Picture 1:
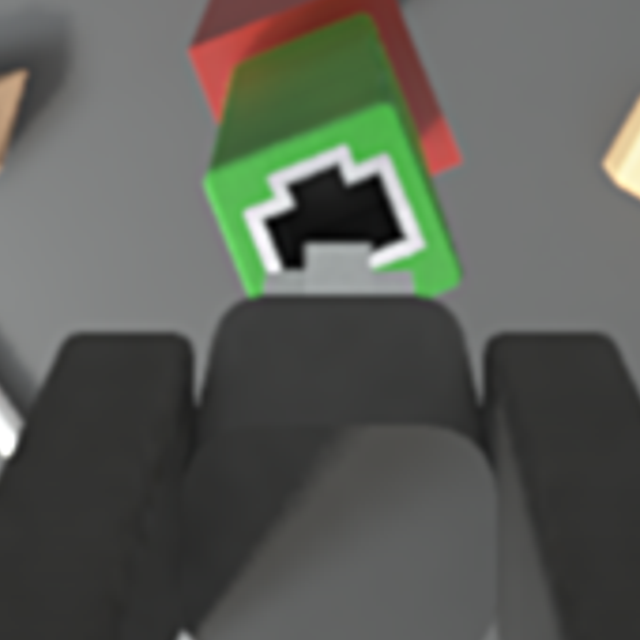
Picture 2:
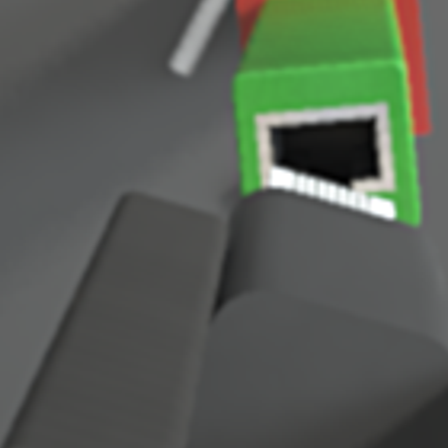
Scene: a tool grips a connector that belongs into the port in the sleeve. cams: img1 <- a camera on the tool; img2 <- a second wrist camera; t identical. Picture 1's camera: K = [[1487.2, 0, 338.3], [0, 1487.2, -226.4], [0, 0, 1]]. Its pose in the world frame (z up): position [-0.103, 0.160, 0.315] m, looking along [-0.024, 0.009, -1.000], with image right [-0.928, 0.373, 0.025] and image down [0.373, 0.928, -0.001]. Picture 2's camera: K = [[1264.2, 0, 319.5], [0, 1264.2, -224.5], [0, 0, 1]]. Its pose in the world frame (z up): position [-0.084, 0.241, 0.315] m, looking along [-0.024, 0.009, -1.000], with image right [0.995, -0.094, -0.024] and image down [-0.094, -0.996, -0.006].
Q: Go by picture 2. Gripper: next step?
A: Twist the connector 22° anticlockwise, as seen from its rear end. Then push it straight in.
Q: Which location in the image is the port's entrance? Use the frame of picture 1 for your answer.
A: (334, 229)
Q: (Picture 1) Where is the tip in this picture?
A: (338, 311)
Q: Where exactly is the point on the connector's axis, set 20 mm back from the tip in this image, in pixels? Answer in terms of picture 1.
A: (338, 420)
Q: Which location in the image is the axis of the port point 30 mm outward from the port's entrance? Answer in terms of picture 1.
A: (343, 352)
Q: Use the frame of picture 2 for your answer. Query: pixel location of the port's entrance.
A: (325, 152)
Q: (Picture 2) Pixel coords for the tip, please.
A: (322, 218)
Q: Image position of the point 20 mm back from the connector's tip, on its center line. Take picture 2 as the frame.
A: (322, 308)
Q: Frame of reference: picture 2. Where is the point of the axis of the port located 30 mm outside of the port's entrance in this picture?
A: (318, 252)
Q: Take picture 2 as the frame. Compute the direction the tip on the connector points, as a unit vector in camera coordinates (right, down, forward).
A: [0.00, 0.00, 1.00]
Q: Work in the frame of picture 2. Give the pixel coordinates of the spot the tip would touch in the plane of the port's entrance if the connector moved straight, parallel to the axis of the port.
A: (326, 152)
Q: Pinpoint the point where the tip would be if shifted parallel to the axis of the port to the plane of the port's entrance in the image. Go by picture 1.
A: (333, 229)
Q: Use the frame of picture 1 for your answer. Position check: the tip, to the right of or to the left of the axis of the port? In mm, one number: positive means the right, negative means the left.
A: -0.1
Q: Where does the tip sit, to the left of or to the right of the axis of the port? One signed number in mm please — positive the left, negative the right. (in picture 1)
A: 0.1
